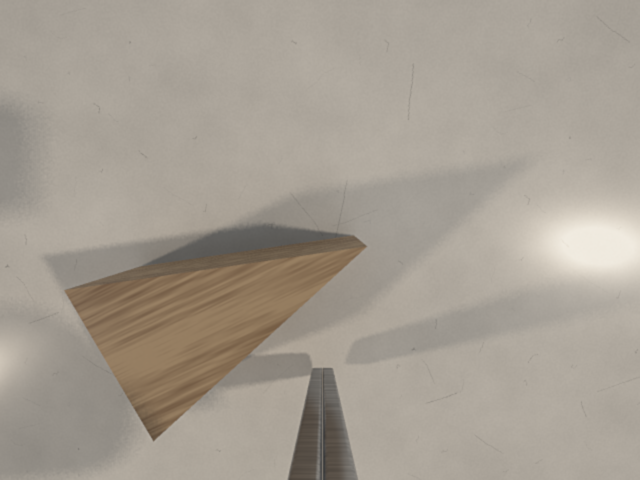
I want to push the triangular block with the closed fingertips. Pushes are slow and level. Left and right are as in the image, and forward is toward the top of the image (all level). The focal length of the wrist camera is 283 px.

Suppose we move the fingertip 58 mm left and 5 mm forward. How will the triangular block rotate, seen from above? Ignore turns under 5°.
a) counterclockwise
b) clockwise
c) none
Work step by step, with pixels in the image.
The push goes from (322, 375) to (186, 364).
In the image, it goes mostly left.
The center of mass is at (214, 308). Projected to the push's height, it's at (224, 299).
The push's line passes below the center of mass.
Pushing left, below the center of mass, turns it clockwise.
Answer: b

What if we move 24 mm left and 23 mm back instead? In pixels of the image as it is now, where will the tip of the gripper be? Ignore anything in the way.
(267, 424)

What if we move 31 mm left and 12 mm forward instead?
(249, 348)

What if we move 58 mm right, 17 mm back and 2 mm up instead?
(459, 416)
